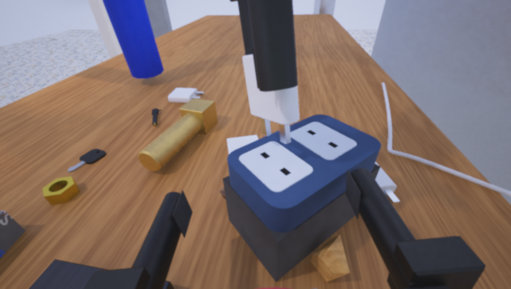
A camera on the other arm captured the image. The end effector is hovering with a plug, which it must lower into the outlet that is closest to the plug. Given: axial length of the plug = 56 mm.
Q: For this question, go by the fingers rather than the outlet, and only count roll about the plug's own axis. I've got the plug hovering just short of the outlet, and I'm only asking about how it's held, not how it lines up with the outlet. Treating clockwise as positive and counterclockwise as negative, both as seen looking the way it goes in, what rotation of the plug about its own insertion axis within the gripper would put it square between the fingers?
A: 26°
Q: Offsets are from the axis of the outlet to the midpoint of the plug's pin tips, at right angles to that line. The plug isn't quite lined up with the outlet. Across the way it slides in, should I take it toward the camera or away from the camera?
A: toward
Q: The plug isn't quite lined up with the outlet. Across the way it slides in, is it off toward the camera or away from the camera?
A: away
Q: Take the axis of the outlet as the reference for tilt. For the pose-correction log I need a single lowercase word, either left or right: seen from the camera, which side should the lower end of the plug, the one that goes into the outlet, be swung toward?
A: left
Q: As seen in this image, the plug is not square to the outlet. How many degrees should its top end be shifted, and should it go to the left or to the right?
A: 8 degrees, to the right
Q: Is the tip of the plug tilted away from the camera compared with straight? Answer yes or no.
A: no
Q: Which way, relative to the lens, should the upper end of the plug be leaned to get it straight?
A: Toward the lens
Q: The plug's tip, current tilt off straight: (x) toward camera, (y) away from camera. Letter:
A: x
